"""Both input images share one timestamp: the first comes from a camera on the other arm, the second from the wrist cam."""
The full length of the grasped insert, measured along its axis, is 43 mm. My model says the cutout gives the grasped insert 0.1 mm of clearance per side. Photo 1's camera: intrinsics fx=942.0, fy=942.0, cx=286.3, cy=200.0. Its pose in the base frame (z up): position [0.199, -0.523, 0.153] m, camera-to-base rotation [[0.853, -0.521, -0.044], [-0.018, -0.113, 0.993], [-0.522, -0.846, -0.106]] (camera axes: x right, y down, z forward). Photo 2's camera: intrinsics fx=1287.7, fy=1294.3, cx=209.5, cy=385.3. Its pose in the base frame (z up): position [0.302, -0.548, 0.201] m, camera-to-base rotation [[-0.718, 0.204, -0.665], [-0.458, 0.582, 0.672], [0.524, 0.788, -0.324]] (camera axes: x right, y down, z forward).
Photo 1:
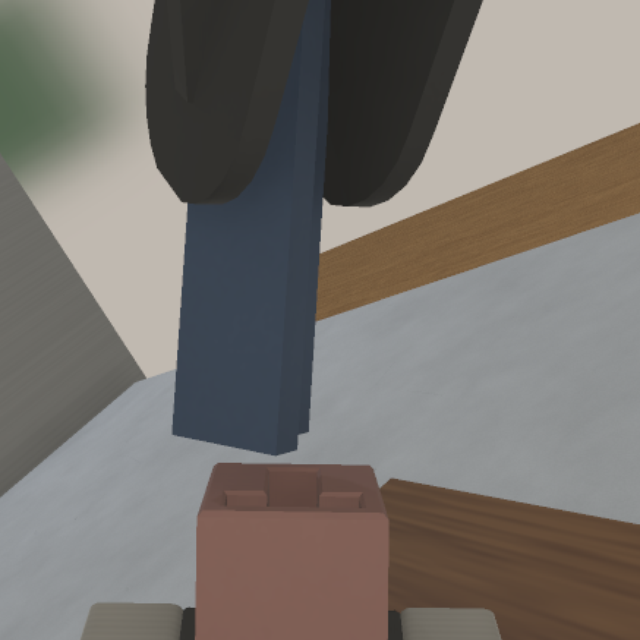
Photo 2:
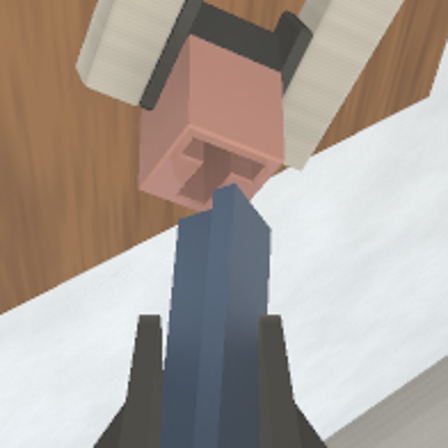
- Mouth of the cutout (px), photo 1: (293, 485)
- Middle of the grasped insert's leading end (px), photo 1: (257, 436)
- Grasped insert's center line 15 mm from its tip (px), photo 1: (269, 259)
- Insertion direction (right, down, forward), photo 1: [-0.01, 1.00, -0.01]
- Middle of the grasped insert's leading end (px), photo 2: (219, 217)
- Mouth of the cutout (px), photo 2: (210, 177)
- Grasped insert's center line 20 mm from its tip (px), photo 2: (209, 342)
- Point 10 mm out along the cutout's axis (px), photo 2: (210, 237)
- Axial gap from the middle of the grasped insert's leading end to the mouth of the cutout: 0.32 cm
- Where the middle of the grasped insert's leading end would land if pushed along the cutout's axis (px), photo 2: (219, 198)
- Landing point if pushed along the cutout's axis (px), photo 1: (257, 474)

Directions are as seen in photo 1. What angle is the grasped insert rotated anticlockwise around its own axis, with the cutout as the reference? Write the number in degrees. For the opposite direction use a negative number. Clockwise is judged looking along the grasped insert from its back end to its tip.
-32

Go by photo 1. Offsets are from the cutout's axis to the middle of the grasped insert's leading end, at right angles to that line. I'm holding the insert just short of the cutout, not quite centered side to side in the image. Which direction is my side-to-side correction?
Rightward.

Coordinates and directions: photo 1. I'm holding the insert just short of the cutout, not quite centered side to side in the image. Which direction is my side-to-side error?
Leftward.

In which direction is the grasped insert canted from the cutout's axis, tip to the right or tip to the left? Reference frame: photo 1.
Left

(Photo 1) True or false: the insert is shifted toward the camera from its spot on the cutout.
False

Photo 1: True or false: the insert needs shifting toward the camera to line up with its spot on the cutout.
True

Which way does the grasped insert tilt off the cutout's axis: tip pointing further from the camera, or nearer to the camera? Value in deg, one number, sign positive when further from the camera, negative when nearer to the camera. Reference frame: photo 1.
-2

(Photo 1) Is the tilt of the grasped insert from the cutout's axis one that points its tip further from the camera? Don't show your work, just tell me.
No
